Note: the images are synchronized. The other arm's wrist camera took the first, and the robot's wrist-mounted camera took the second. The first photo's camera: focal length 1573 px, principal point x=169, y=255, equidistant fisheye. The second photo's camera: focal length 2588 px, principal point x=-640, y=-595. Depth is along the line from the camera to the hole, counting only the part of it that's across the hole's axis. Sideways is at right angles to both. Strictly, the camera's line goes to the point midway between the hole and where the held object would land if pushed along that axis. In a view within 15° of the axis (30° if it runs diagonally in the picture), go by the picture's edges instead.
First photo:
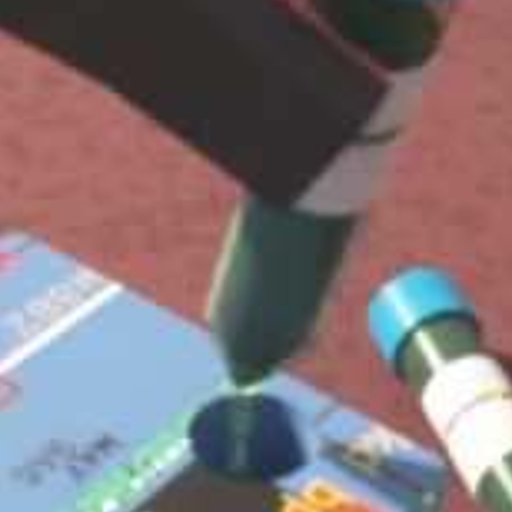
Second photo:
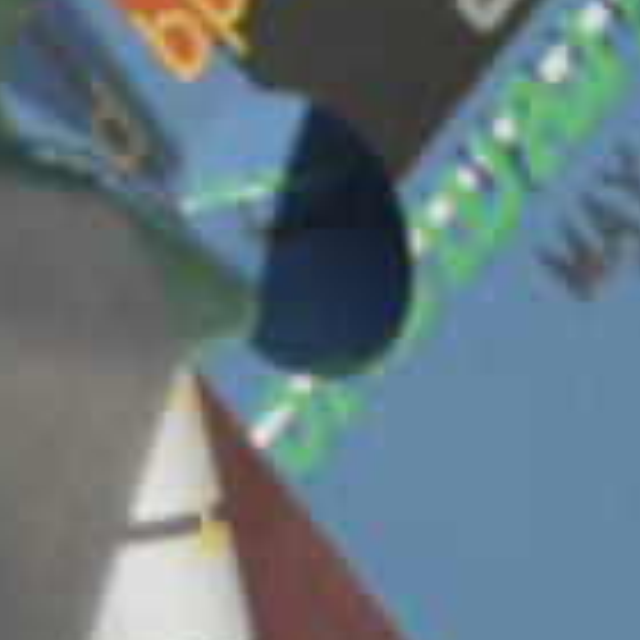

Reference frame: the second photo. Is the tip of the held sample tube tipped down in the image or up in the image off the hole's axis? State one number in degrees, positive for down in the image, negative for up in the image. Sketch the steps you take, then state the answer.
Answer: Tip at x=237, y=308
10 mm back along its center line: x=121, y=284
If it were straight, that would be at x=133, y=333
The difference has a component of 50.1 px up in the image
At about 16.72 px/mm, that's 50.1 / 16.72 = 3.0 mm
Its rear end leans asin(3.0 / 10) = 17° that way, so its tip points down in the image
Answer: 17
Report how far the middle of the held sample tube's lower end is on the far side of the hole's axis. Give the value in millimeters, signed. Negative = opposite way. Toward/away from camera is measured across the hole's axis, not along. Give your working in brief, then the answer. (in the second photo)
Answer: The second photo: tip at x=237, y=308, hole at x=294, y=234
The first photo: tip at x=242, y=378, hole at x=252, y=436
Let g be the gap along the axis, d the offset away from the second photo's camera, and s the offset downward in the second photo
s ≈ 3.7 mm
In the second photo it looks 5.0 mm out along the axis: 0.65 g + 0.76 d - 0.01 s = 5.0
In the first photo it looks -2.1 mm across the axis (right is positive): 0.89 d - 0.46 s = -2.1
Solving: g = 8.3 mm, d = -0.4 mm
Answer: -0.4
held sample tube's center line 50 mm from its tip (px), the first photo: x=325, y=150
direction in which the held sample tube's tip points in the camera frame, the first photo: [-0.16, 0.60, 0.79]
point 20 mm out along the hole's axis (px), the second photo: x=90, y=280
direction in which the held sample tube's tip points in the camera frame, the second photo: [0.88, 0.28, 0.38]
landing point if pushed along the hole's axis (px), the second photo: x=318, y=288
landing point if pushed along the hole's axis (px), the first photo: x=239, y=420
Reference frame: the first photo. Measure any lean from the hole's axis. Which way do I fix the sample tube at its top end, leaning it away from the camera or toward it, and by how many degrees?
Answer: Away from the camera, 15°
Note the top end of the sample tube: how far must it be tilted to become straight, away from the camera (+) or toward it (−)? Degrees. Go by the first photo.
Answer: 15°
